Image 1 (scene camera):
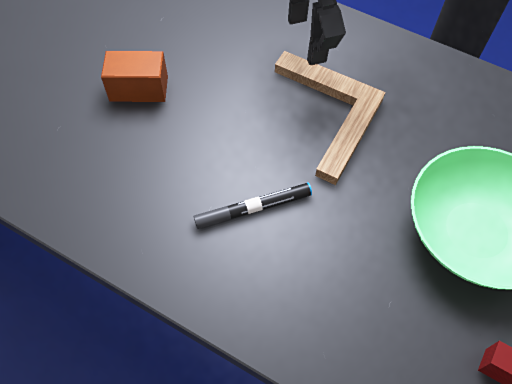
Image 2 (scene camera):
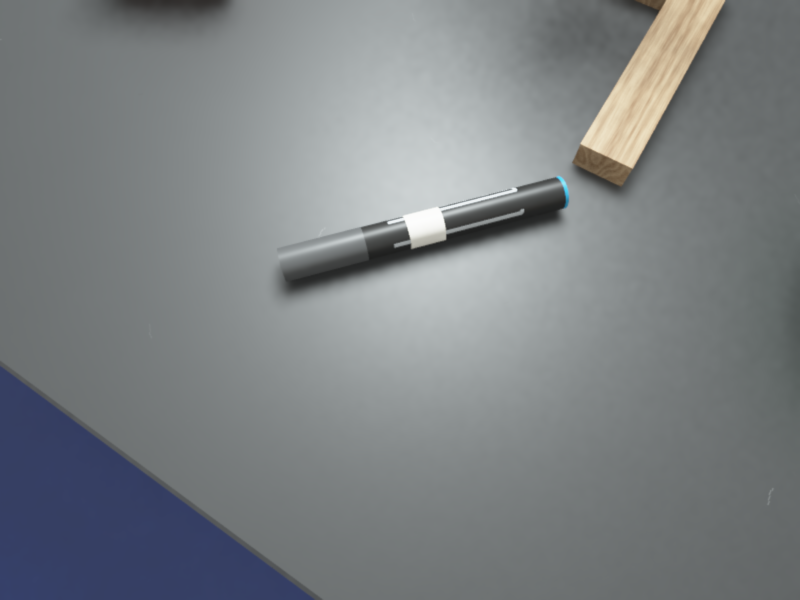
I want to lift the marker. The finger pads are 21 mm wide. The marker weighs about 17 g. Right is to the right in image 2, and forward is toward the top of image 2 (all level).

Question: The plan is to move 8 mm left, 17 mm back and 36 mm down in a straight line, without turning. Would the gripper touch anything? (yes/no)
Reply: no
